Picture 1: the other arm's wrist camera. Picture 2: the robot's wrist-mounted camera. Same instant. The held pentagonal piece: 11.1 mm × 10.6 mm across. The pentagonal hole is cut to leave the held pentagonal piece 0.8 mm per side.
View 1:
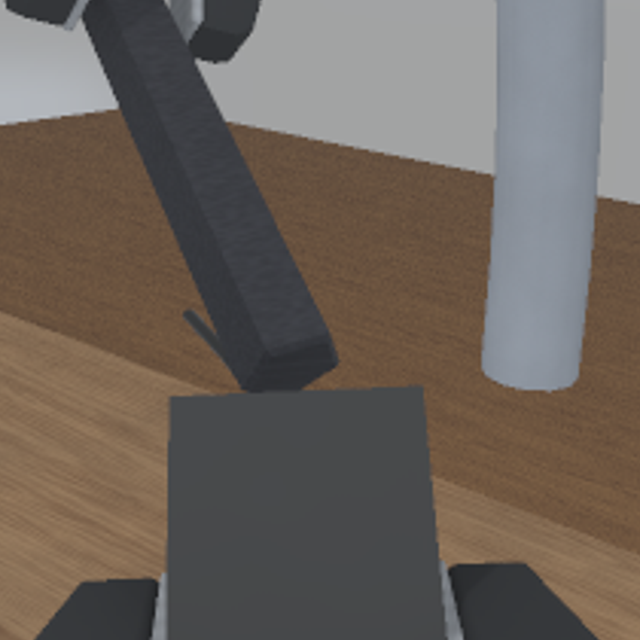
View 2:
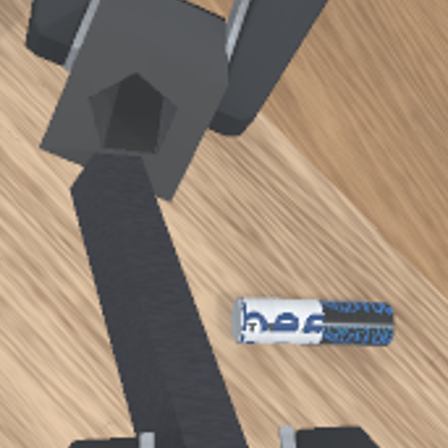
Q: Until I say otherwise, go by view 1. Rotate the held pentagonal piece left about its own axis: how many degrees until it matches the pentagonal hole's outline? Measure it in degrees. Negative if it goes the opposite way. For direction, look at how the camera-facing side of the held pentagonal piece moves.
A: 27

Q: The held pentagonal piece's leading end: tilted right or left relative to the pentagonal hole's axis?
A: right

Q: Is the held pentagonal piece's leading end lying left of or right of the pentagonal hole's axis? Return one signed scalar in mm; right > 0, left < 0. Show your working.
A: Leading end at (295, 371), pentagonal hole at (297, 432)
Gap along the axis ≈ 9.0 mm
Pushed straight in, it lands at (298, 455)
Its miss has a component of 0.1 px right
Scale that way ≈ 10.42 px/mm
Offset = 0.1 / 10.42 = 0.0 mm
Answer: 0.0

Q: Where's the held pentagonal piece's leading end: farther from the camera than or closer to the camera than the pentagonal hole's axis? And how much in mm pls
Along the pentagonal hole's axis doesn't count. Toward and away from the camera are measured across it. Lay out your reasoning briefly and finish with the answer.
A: View 1: leading end at (295, 371), pentagonal hole at (297, 432)
View 2: leading end at (109, 178), pentagonal hole at (132, 117)
Let g be the gap along the axis, d the offset away from view 1's camera, and s the offset to the right in view 1
s ≈ 0.0 mm
In view 1 it looks 6.2 mm out along the axis: 0.94 g - 0.33 d = 6.2
In view 2 it looks 9.4 mm out along the axis: 0.35 g + 0.92 d - 0.19 s = 9.4
Solving: g = 9.0 mm, d = 6.8 mm
Answer: farther, 6.8 mm

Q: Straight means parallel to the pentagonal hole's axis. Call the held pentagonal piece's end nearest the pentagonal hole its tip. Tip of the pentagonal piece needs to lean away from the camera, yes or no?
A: Yes

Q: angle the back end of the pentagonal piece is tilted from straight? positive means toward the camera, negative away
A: -7°

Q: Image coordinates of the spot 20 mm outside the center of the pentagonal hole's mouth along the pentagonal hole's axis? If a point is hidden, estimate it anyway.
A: (290, 245)

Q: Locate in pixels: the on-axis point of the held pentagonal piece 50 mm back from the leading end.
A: (145, 48)

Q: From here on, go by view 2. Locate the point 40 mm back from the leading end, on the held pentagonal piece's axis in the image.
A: (176, 388)

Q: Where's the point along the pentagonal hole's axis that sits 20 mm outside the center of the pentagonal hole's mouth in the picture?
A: (120, 169)

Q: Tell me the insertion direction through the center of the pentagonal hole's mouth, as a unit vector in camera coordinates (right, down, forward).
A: [0.01, -0.43, 0.90]

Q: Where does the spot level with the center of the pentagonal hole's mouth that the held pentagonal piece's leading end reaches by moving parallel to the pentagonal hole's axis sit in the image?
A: (114, 155)

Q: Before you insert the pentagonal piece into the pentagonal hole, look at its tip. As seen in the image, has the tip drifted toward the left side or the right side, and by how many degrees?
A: The left side, 19 degrees

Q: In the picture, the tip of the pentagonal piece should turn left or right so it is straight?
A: right
